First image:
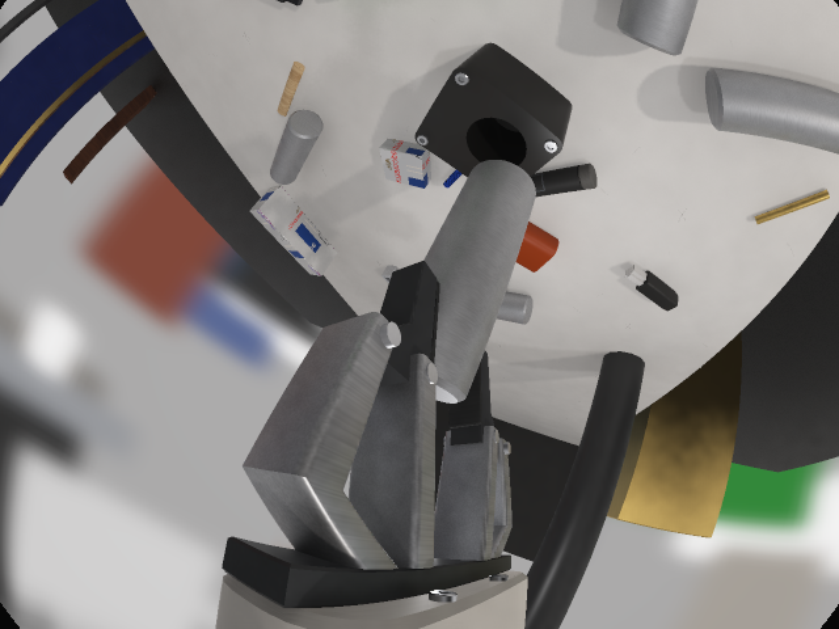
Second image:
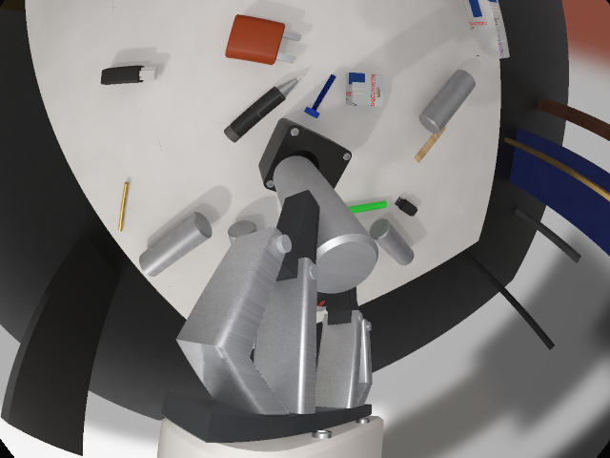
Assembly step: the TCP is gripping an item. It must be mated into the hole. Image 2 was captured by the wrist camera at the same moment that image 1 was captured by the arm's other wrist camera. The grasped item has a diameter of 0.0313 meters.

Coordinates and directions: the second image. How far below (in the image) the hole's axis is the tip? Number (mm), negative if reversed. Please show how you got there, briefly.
Tip at [294, 175], hole at [301, 168]
Gap along the axis ≈ 24.5 mm
Pushed straight in, it lands at [287, 165]
Its miss has a component of 4.5 px toward the top of the picture
Scale that way ≈ 1.15 px/mm
Offset = 4.5 / 1.15 = 3.9 mm
Answer: -3.9
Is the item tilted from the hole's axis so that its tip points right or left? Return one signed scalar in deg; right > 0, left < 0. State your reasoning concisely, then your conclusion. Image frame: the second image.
Tip at [294, 175]
50 mm back along its center line: [313, 210]
If it were straight, that would be at [316, 209]
The difference has a component of 2.8 px left
At about 1.81 px/mm, that's 2.8 / 1.81 = 1.5 mm
Its tail end leans asin(1.5 / 50) = 2° that way, so its tip points right
Answer: 2
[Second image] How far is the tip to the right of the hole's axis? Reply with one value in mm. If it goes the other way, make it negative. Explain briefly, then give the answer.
Tip at [294, 175], hole at [301, 168]
Gap along the axis ≈ 24.5 mm
Pushed straight in, it lands at [287, 165]
Its miss has a component of 13.4 px left
Scale that way ≈ 1.2 px/mm
Offset = 13.4 / 1.2 = 11.2 mm
Answer: -11.2
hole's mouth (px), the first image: [495, 144]
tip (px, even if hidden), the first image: [502, 185]
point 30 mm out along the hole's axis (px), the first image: [476, 179]
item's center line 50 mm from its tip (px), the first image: [467, 270]
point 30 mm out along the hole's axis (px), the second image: [311, 182]
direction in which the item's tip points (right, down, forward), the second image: [-0.24, -0.54, 0.81]
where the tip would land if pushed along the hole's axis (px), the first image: [515, 157]
